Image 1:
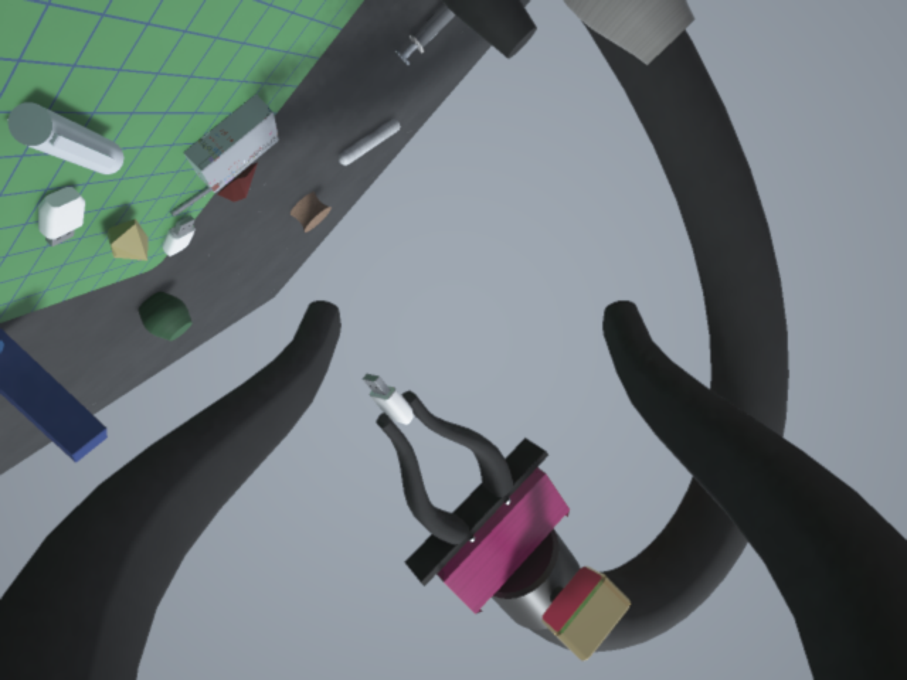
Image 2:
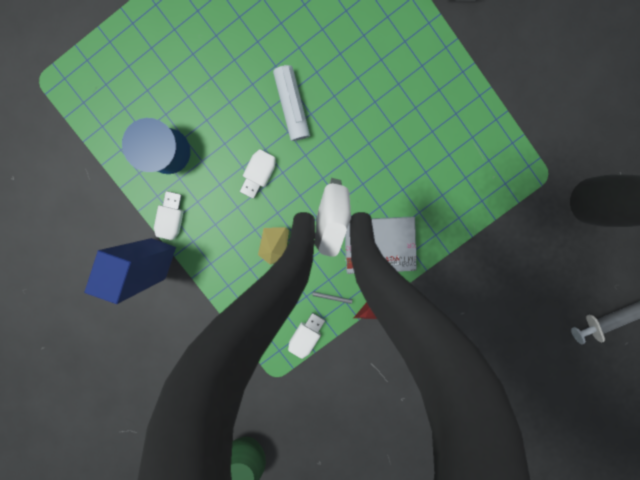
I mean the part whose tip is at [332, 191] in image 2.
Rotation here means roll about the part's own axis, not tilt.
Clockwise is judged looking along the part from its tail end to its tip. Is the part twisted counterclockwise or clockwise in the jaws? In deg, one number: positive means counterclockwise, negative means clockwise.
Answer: -16

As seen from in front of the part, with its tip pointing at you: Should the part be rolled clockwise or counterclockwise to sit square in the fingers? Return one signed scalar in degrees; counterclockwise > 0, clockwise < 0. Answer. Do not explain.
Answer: -16

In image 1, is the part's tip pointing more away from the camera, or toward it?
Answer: toward

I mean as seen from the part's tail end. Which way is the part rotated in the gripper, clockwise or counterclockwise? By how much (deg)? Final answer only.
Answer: 16° clockwise

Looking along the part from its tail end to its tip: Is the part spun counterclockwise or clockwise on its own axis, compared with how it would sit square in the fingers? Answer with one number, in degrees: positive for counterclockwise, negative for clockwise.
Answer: -16
